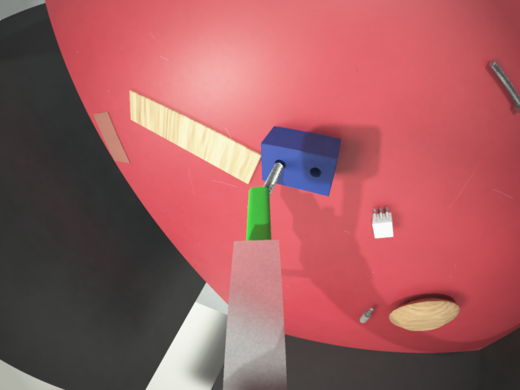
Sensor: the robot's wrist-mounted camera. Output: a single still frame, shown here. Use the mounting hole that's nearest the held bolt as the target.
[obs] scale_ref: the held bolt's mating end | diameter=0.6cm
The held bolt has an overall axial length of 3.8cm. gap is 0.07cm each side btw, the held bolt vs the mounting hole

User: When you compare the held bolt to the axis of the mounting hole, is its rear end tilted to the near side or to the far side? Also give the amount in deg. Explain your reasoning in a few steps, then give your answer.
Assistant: If it were straight, the held bolt would be seen about 40° from end-on
It's seen about 45° from end-on
Its rear end leans 45 - 40 = 5° to the far side, so its tip points to the near side
Answer: Far side, 5°

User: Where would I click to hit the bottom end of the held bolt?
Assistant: [279, 166]

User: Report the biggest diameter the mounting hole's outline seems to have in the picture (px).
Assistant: 12 px

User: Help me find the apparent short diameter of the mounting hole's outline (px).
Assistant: 9 px

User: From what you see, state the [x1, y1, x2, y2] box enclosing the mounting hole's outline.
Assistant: [274, 159, 285, 169]

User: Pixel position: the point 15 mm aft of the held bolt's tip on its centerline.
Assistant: [270, 182]

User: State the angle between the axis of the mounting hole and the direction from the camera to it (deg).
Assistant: 39°

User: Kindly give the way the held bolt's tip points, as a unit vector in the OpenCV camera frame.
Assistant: [0.38, -0.72, 0.59]

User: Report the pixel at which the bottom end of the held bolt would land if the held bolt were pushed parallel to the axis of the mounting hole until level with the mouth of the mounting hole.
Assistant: [280, 164]
